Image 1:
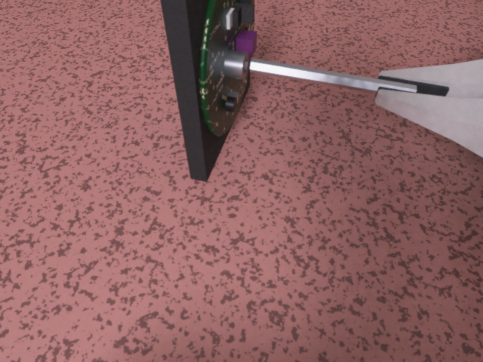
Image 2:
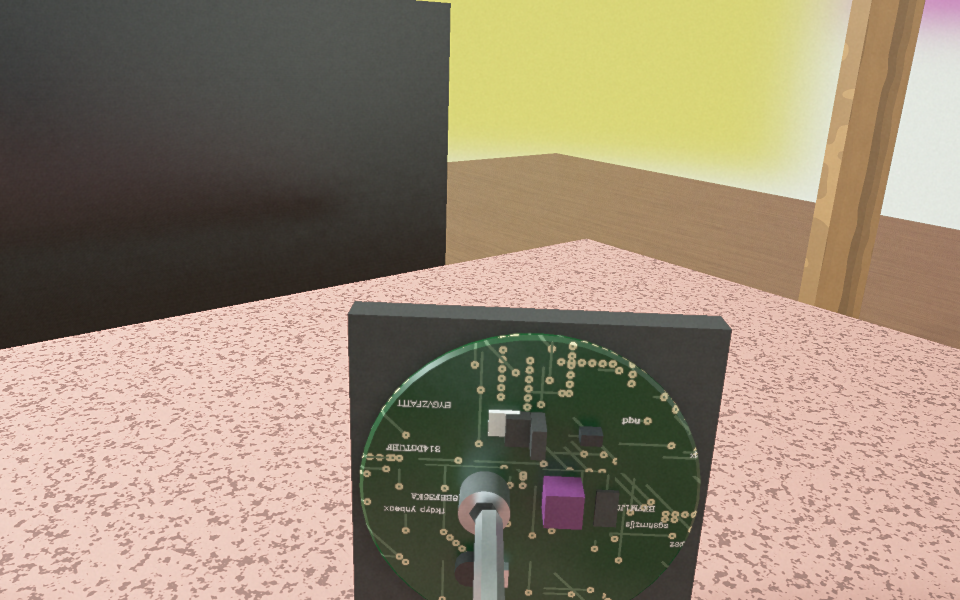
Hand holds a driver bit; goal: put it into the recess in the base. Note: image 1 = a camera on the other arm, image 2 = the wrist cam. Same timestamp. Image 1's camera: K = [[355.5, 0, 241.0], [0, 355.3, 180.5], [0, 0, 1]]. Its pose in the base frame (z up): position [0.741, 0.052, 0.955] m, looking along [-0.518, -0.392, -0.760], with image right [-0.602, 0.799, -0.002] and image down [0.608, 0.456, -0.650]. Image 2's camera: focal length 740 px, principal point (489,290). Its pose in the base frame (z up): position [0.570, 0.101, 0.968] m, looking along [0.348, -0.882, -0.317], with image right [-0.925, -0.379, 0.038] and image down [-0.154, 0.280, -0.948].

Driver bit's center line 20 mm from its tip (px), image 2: (489,581)
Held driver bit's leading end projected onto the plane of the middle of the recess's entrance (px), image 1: (246,64)
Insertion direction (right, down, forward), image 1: [-0.96, -0.20, 0.18]
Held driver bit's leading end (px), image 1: (250,65)
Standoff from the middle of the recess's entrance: 2.2 mm
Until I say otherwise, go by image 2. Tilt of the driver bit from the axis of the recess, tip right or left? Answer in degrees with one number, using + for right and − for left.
-0.8
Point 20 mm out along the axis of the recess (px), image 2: (482,572)
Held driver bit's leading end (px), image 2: (489,519)
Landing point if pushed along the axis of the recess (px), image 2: (489,513)
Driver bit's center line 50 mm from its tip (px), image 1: (360,83)
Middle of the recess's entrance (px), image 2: (484,514)
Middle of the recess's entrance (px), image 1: (245,66)
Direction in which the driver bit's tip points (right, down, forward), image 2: [0.00, -0.35, 0.94]
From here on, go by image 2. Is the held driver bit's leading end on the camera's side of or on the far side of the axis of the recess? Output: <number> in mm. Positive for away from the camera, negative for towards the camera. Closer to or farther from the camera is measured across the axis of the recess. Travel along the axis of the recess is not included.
-0.3
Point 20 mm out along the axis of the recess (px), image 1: (288,72)
